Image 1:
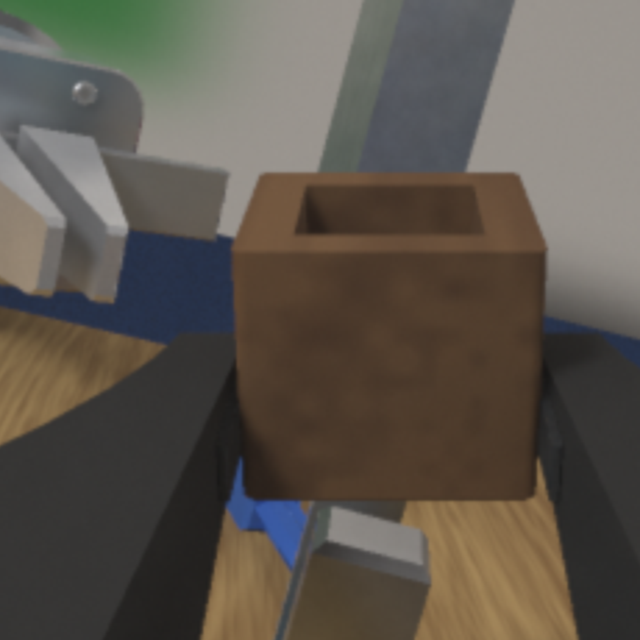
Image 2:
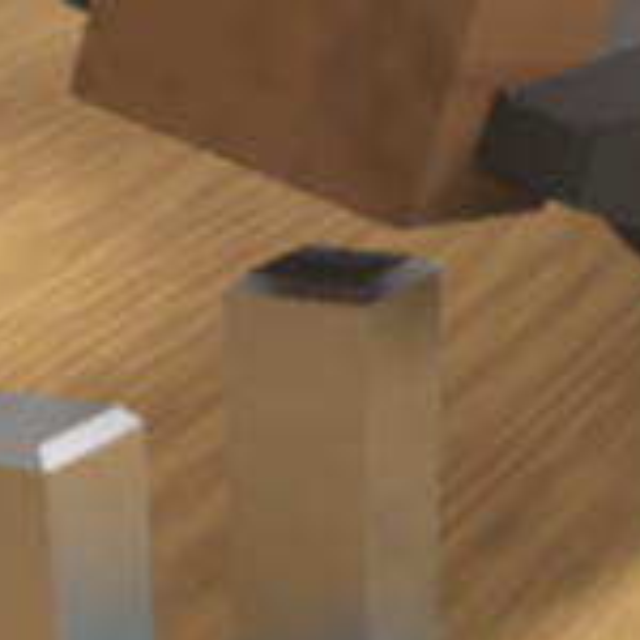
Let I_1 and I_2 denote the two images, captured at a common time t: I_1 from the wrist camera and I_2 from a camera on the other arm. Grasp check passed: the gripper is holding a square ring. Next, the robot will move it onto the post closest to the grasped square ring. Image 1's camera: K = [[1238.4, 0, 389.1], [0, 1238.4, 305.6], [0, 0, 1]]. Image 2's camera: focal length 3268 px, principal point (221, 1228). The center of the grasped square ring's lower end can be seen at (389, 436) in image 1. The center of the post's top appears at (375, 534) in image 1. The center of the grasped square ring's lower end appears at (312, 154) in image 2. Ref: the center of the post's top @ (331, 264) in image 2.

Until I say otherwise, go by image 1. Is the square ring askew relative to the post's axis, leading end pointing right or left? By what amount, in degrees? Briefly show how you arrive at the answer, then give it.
Leading end at (389, 436)
20 mm back along its center line: (389, 210)
If it were straight, that would be at (454, 210)
The difference has a component of 61.0 px left
At about 12.33 px/mm, that's 61.0 / 12.33 = 4.9 mm
Its top leans asin(4.9 / 20) = 14° that way, so its leading end points right
=> Right, 14°
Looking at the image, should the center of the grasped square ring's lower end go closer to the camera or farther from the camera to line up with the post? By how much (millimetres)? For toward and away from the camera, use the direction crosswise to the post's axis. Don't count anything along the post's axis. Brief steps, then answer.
Image 1: leading end at (389, 436), post at (375, 534)
Image 2: leading end at (312, 154), post at (331, 264)
Let g be the gap along the axis, d the offset away from image 1's camera, and s the offset to the right in image 1
s ≈ -1.2 mm
In image 1 it looks 8.3 mm out along the axis: 0.94 g + 0.35 d = 8.3
In image 2 it looks 6.3 mm out along the axis: 0.97 g - 0.2 d + 0.13 s = 6.3
Solving: g = 7.4 mm, d = 3.8 mm
=> Closer, 3.8 mm
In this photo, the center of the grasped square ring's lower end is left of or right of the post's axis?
Left
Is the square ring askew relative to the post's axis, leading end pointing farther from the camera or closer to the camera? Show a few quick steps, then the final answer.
If it were straight, the square ring would be seen about 74° from end-on
It's seen about 63° from end-on
Its top leans 74 - 63 = 11° closer to the camera, so its leading end points farther from the camera
=> Farther
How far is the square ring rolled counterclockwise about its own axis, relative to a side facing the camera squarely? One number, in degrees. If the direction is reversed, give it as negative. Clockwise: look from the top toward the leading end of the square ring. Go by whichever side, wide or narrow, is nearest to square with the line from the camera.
0
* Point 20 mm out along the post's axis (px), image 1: (441, 307)
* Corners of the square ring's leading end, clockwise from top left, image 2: (59, 92), (234, 85), (548, 213), (400, 233)
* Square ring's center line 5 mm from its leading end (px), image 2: (337, 70)
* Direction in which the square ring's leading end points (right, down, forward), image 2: [-0.28, 0.84, 0.46]
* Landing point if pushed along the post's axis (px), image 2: (314, 280)
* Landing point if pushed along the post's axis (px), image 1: (366, 515)
